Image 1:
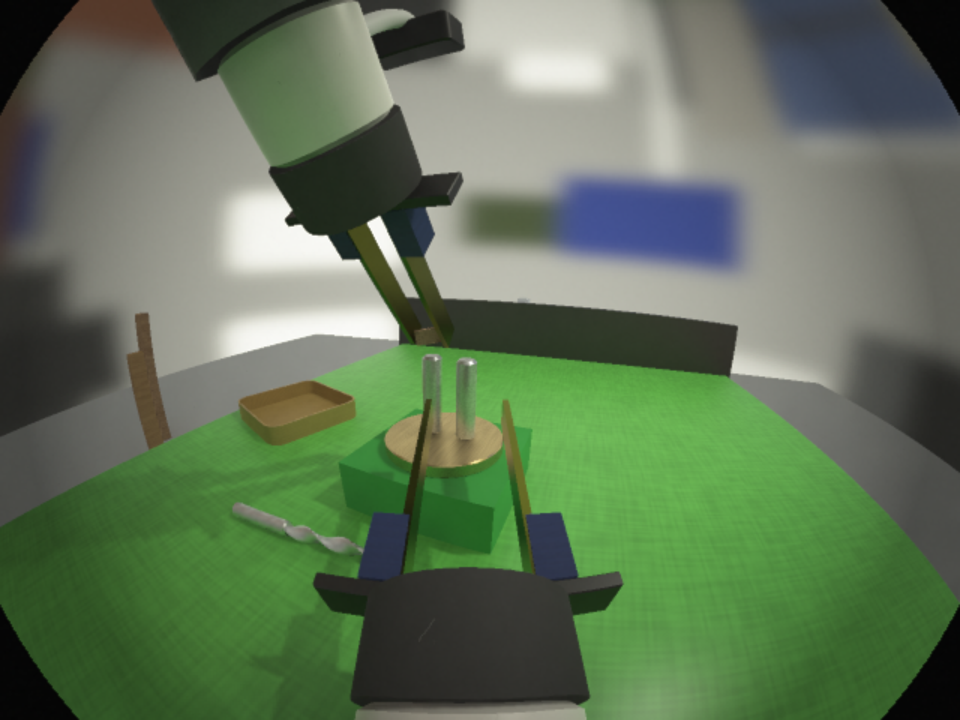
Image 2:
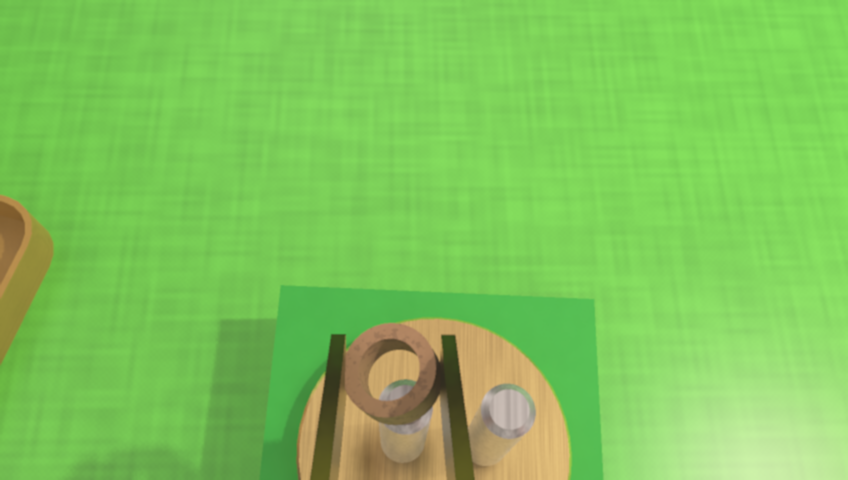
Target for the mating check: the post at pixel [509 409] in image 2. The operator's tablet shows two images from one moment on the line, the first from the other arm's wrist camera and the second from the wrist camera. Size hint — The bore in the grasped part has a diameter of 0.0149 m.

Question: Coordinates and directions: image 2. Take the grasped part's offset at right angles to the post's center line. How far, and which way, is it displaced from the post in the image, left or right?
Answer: 29 mm left
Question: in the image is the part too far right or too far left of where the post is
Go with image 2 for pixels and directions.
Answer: too far left
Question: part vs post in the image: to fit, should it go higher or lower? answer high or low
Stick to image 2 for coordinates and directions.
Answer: low
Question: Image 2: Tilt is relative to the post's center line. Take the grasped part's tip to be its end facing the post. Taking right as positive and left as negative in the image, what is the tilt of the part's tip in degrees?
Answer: 13°
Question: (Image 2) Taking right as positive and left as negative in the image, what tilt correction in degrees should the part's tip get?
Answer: -13°
